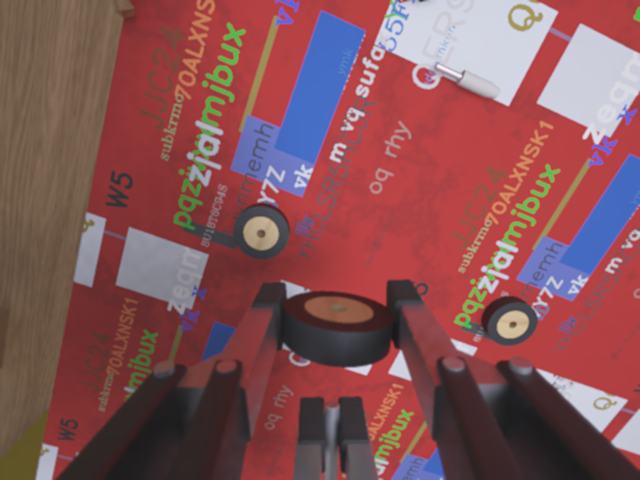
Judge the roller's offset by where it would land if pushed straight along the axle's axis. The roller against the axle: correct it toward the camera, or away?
away

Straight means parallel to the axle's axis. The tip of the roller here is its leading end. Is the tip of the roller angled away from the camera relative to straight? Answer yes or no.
no

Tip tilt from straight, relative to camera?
4° toward the camera.

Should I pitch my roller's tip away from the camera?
Yes.

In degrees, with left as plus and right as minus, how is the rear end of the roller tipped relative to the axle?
-5°

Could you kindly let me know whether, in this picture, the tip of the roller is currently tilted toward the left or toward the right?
The tip is tilted toward the left.

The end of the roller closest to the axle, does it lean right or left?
It leans left.
